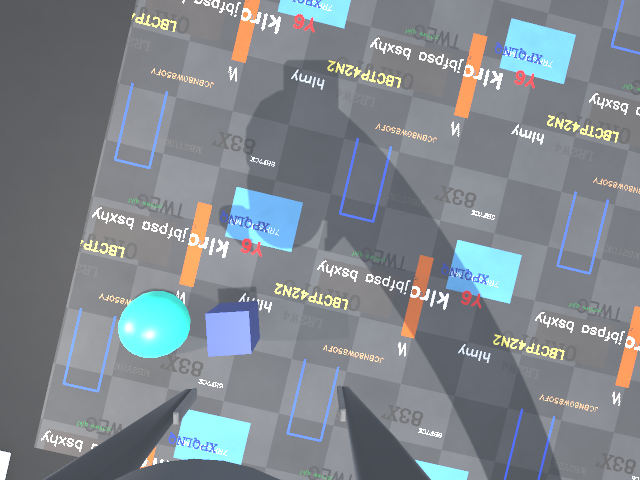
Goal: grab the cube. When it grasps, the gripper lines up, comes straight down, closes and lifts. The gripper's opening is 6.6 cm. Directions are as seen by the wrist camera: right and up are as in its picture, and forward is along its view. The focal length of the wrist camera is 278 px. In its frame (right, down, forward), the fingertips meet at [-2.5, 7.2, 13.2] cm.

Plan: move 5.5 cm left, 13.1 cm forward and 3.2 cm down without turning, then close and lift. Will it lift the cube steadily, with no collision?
No.
